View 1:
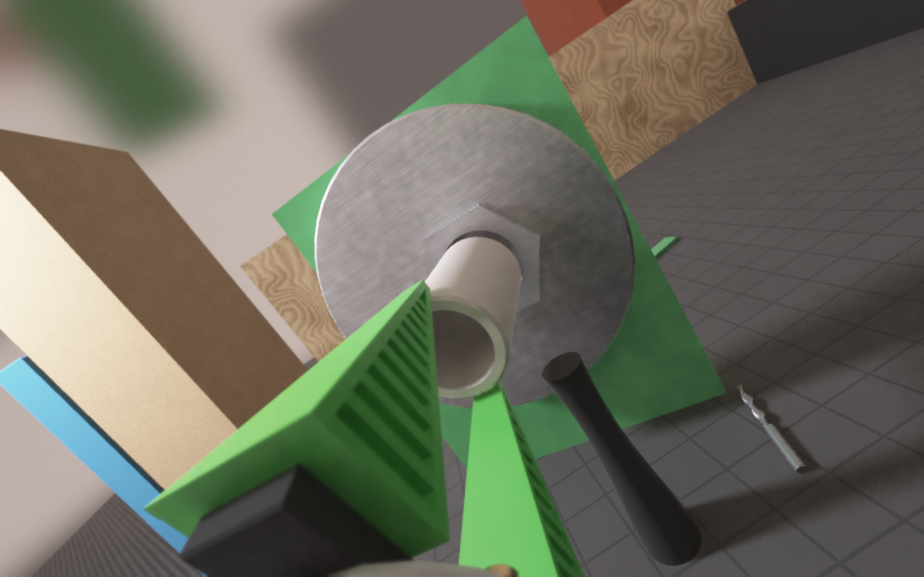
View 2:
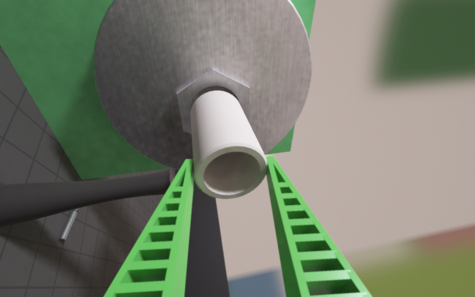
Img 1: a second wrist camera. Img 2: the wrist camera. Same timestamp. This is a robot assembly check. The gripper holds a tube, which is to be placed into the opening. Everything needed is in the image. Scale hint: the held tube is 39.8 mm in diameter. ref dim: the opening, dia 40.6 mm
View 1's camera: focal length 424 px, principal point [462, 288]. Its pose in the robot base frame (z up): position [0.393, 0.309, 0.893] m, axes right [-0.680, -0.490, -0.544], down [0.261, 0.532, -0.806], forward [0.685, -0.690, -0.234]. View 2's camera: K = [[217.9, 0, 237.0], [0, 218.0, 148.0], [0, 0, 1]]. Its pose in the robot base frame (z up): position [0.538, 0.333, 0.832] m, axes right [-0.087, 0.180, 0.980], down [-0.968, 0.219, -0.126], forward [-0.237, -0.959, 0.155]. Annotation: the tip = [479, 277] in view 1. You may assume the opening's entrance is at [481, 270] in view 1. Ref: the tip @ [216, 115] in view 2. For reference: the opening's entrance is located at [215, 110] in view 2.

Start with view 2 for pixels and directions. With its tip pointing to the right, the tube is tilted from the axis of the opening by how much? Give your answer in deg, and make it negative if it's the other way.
0
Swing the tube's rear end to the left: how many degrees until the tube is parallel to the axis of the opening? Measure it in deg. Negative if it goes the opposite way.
0
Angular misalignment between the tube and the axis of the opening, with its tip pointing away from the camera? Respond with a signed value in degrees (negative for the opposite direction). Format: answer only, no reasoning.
0
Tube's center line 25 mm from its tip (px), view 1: [470, 298]
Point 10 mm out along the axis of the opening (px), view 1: [478, 277]
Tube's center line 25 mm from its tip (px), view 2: [221, 132]
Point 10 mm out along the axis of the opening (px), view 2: [217, 116]
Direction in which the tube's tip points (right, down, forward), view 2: [-0.20, -0.58, 0.79]
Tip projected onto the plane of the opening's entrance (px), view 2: [215, 110]
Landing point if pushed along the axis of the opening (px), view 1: [482, 270]
